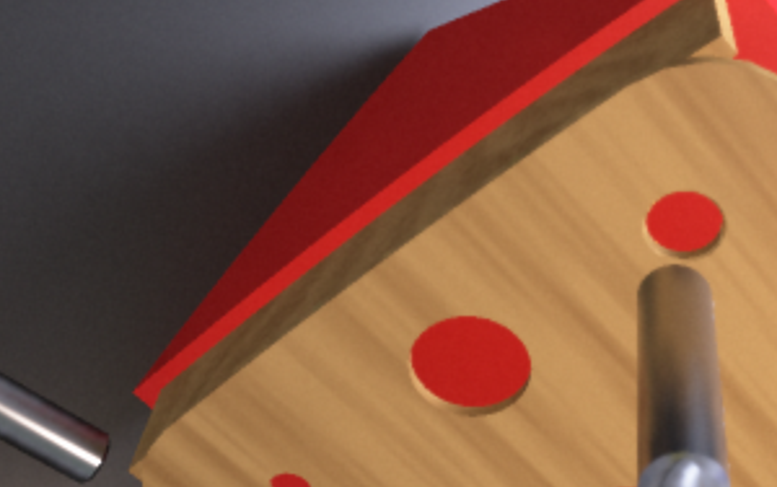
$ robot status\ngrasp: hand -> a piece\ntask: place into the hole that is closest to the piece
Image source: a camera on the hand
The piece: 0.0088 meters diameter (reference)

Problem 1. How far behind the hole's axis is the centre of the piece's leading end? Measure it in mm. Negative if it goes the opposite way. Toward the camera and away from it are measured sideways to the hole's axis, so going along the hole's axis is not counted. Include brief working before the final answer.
Leading end at (674, 294), hole at (684, 226)
Gap along the axis ≈ 8.2 mm
Pushed straight in, it lands at (671, 258)
Its miss has a component of 30.5 px away from the viewer
Scale that way ≈ 7.11 px/mm
Offset = 30.5 / 7.11 = 4.3 mm
=> 4.3

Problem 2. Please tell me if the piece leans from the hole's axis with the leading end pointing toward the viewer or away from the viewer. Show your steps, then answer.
If it were straight, the piece would be seen about 32° from end-on
It's seen about 28° from end-on
Its rear end leans 32 - 28 = 4° toward the viewer, so its leading end points away from the viewer
=> Away

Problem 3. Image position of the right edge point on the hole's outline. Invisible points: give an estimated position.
(723, 223)

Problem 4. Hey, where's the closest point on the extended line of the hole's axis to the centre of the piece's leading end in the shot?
(687, 261)
